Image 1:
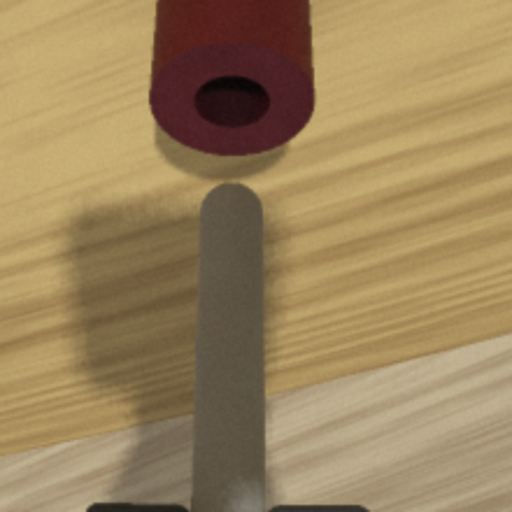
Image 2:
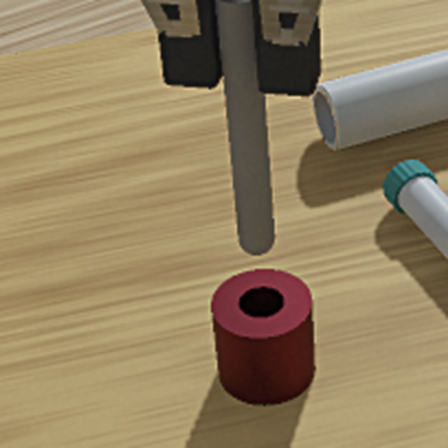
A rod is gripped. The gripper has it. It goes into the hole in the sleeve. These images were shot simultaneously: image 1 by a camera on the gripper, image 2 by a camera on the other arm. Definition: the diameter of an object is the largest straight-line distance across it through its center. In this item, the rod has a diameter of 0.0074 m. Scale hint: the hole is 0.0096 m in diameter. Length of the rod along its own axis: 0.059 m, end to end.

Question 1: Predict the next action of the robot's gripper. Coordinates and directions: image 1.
It's lined up and straight, so guide it straight in.
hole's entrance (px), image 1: (232, 102)
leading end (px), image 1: (231, 189)
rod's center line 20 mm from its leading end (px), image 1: (230, 334)
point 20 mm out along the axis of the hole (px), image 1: (230, 229)
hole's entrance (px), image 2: (261, 302)
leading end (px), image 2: (257, 250)
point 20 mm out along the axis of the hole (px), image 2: (255, 227)
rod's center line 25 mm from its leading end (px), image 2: (249, 150)
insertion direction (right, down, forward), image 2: [0.05, 0.76, 0.65]
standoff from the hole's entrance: 14 mm
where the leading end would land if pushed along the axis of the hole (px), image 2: (261, 302)
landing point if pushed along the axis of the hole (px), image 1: (232, 102)
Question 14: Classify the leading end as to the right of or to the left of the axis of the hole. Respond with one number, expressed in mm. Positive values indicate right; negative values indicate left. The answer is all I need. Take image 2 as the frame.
0
